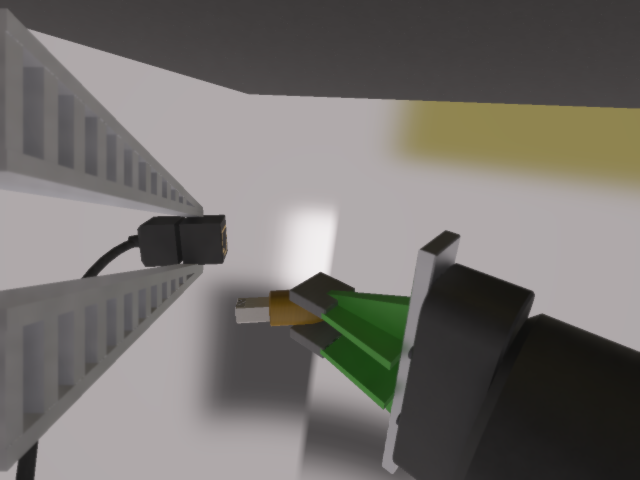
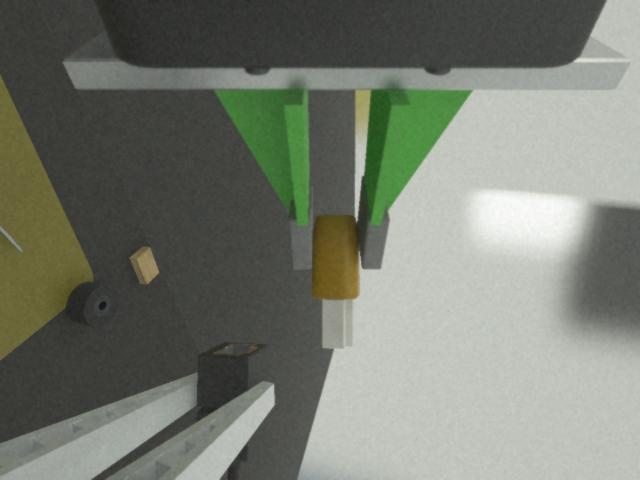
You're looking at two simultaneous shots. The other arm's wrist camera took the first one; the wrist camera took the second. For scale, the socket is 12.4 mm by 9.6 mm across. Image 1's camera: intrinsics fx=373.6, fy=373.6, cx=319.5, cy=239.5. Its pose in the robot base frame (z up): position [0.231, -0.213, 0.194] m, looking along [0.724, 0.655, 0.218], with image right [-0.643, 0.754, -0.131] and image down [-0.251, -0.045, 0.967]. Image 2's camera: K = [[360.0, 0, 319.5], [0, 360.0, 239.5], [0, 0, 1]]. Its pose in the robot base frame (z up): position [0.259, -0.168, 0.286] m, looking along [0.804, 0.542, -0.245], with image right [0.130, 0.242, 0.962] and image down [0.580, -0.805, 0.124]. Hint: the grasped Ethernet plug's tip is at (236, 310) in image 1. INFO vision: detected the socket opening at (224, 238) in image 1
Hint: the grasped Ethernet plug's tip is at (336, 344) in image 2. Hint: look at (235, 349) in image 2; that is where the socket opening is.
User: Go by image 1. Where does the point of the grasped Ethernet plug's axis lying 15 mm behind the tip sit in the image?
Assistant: (269, 308)

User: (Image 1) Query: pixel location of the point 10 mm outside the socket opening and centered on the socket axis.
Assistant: (247, 237)

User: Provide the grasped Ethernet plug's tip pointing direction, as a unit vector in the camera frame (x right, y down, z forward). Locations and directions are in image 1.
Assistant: [-0.99, 0.03, -0.12]

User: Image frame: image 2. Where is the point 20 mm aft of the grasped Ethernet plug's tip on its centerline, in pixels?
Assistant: (336, 281)

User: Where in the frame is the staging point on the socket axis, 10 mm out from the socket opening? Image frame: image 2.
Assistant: (235, 319)

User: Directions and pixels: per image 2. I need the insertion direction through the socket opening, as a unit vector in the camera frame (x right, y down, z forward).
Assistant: [0.00, 1.00, -0.05]

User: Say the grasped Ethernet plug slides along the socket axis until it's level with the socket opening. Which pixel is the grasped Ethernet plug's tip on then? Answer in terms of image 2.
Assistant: (336, 354)

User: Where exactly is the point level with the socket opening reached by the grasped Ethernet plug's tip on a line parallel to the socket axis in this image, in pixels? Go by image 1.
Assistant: (229, 310)

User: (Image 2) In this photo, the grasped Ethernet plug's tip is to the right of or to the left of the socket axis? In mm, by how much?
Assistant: 33 mm right

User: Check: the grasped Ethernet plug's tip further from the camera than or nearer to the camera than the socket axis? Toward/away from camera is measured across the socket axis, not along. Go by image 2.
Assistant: Nearer

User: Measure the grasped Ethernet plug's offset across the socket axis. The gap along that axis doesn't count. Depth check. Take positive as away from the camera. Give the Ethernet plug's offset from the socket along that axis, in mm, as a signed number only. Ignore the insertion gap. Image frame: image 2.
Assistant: -10
